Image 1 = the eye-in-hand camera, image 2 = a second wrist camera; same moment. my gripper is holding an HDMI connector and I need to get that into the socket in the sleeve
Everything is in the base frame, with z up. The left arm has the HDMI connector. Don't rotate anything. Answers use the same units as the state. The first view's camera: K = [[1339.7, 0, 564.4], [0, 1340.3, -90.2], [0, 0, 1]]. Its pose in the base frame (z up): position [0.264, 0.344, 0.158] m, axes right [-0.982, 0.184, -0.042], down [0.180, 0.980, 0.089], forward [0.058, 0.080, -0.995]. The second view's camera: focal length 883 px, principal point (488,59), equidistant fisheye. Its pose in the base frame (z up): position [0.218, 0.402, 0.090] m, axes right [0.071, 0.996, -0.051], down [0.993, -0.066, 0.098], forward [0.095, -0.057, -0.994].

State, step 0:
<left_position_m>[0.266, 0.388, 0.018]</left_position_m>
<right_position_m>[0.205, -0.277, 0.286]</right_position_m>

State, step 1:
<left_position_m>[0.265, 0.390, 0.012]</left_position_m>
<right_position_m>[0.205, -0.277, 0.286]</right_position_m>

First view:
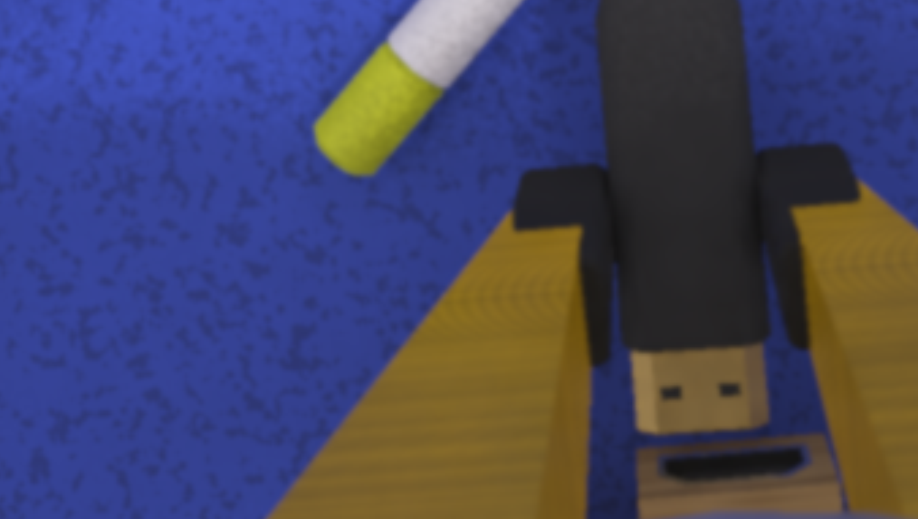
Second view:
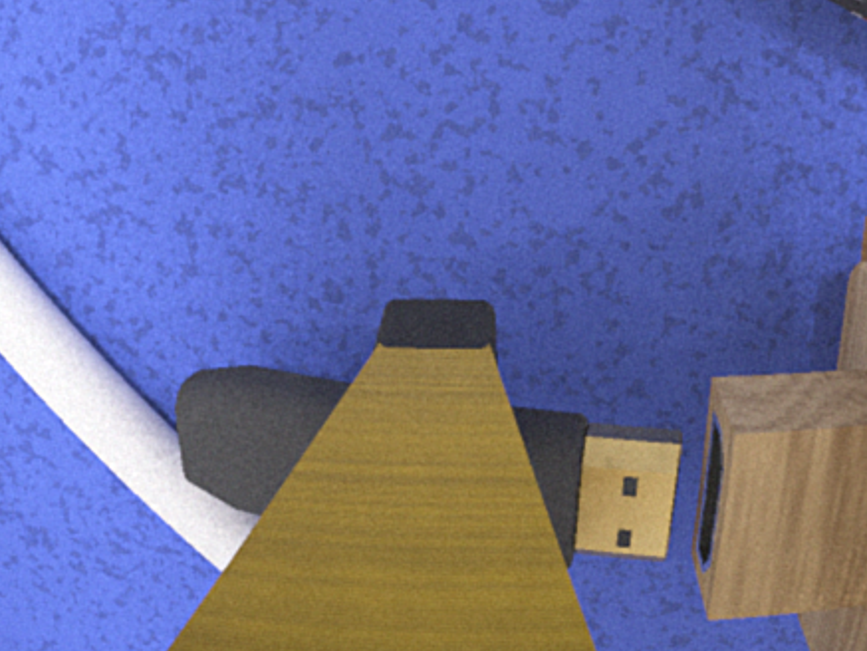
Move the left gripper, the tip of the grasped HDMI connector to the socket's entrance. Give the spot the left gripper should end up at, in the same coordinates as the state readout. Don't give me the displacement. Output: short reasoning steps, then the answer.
Now at [0.265, 0.390, 0.012]
Move by [-0.003, 0.003, 0.004]
x: 0.265 - 0.003 = 0.262
y: 0.390 + 0.003 = 0.393
z: 0.012 + 0.004 = 0.016
Final answer: [0.262, 0.393, 0.016]
